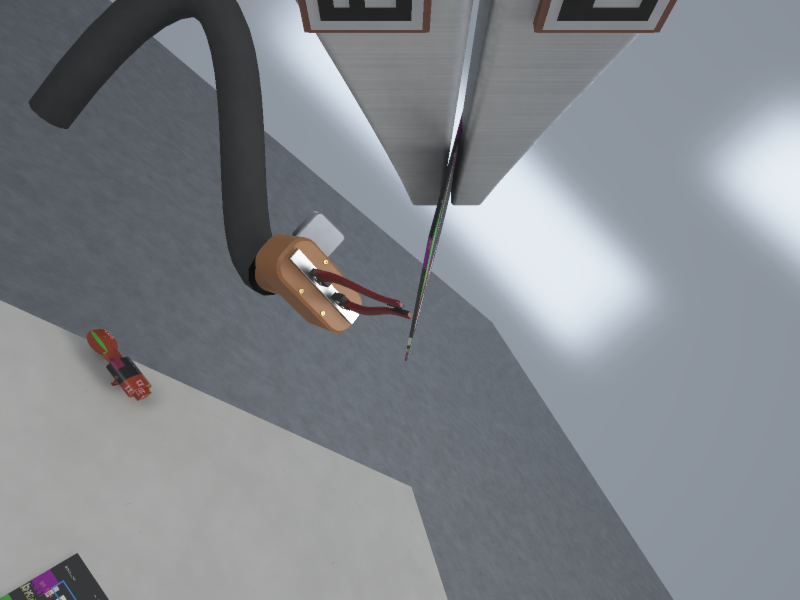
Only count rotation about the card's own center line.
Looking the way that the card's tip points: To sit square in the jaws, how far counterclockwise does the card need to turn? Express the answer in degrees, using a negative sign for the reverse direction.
15
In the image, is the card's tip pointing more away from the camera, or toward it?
away
